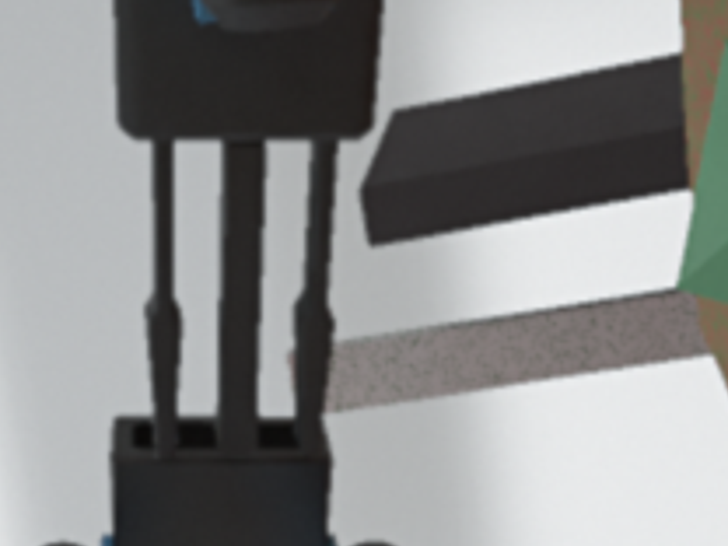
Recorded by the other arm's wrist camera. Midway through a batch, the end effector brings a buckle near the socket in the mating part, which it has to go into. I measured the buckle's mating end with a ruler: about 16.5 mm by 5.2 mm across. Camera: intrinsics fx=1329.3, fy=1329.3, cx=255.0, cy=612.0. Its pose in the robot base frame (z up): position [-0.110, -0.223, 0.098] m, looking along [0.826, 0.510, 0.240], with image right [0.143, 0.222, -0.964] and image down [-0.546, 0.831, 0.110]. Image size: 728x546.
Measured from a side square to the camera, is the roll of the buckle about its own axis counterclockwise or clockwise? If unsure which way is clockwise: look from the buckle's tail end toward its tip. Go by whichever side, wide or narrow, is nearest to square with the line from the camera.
counterclockwise

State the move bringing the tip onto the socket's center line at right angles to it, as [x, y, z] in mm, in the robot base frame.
[4.8, -0.6, 2.1]

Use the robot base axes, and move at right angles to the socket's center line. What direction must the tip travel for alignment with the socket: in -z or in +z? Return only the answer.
+z

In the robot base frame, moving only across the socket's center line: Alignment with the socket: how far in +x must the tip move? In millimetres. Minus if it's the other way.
5

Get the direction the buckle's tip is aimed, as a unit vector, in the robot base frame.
[0.00, 0.97, 0.26]

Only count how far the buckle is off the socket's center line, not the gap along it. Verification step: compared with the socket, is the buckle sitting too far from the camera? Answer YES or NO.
NO

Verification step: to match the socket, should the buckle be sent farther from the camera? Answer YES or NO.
YES
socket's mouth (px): (220, 435)
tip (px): (235, 444)
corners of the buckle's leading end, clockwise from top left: (153, 433), (311, 430), (319, 455), (156, 459)
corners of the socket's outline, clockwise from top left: (131, 422), (306, 422), (311, 449), (130, 449)
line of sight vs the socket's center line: 64°
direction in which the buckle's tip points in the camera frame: [-0.03, 0.83, 0.55]
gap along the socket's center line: 2 mm
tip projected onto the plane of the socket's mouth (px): (235, 460)
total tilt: 0°
